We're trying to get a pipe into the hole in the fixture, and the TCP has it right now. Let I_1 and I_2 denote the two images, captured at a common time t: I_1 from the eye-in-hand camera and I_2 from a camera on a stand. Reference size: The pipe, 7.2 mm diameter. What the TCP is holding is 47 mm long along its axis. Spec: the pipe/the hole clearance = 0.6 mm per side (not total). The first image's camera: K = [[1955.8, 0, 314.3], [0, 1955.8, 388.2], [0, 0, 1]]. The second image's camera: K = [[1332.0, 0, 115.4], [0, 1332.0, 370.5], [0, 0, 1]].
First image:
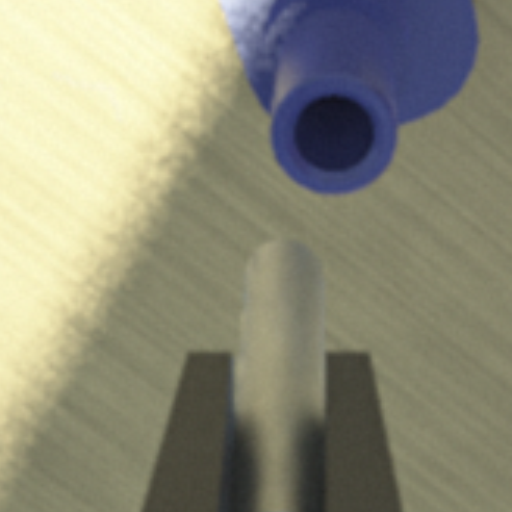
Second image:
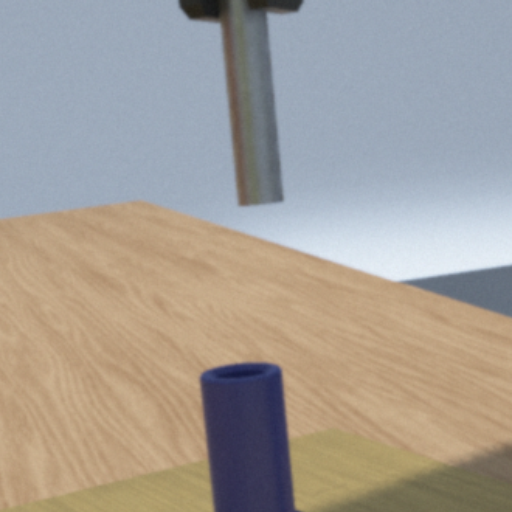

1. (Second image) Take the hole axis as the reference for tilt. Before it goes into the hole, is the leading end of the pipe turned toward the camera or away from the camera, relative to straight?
toward
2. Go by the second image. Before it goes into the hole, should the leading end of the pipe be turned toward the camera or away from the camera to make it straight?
away
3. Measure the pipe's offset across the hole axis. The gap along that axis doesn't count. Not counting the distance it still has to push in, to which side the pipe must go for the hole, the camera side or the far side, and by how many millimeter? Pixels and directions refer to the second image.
To the camera side, 3 mm.
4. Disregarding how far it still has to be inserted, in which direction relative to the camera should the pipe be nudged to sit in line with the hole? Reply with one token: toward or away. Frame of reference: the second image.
toward
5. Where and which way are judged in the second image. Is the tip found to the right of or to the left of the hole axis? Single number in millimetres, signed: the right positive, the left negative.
+6
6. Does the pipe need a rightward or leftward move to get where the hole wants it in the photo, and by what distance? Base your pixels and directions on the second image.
Leftward, 6 mm
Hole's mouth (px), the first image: [334, 136]
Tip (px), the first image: [284, 275]
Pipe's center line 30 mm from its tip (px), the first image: [279, 438]
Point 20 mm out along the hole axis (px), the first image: [332, 204]
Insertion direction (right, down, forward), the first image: [0.02, -0.44, 0.90]
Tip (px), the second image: [260, 203]
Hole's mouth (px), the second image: [240, 371]
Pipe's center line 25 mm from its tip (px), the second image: [245, 40]
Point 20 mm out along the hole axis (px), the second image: [227, 245]
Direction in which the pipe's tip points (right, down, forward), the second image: [0.11, 0.98, 0.15]
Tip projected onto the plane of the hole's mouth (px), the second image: [276, 363]
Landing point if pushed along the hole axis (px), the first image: [292, 180]
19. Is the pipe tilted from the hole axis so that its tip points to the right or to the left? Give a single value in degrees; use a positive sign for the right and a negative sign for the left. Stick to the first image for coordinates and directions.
-1.1
